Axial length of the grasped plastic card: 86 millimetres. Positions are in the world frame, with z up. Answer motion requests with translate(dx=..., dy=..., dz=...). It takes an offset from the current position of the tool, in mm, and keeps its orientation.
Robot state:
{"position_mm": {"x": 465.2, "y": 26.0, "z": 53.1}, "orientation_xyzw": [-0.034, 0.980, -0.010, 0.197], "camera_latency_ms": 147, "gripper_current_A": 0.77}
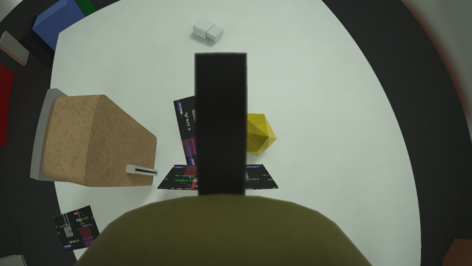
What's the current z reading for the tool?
53.1
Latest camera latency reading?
147 ms
